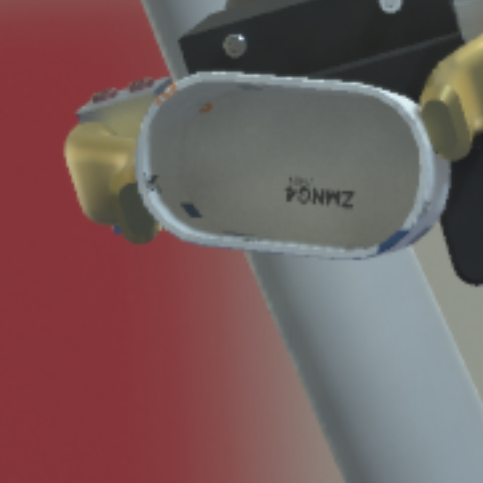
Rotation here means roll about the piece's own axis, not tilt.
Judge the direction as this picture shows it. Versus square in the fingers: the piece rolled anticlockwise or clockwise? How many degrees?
20° clockwise
